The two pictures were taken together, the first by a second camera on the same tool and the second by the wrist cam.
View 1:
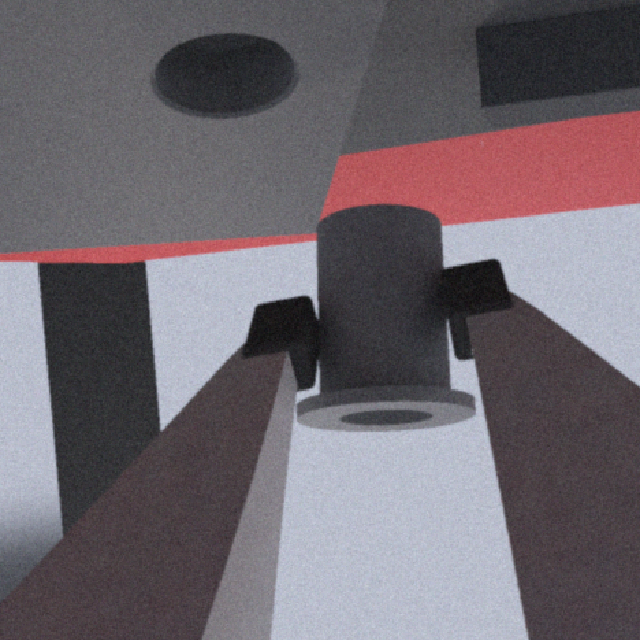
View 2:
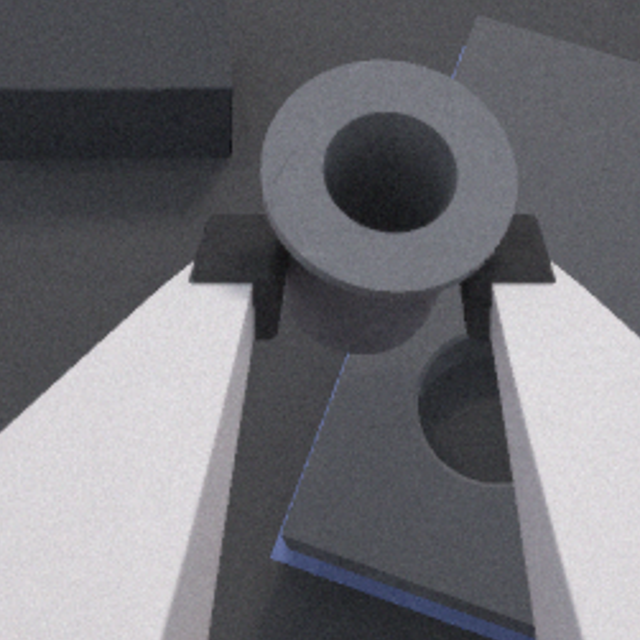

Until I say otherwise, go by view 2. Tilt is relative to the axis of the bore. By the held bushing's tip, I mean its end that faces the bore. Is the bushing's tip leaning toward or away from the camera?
It's leaning toward the camera.
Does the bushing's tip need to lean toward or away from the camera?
It needs to lean away from the camera.
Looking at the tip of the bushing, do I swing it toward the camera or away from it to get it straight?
Away
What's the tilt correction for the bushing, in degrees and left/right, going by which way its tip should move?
7° right
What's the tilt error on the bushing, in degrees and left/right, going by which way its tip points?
7° left
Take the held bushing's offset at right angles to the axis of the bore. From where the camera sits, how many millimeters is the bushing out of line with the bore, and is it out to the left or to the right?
19.2 mm, to the left
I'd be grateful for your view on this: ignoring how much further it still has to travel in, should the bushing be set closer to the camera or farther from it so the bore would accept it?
closer
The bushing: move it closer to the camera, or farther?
Closer
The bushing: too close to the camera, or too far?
Too far
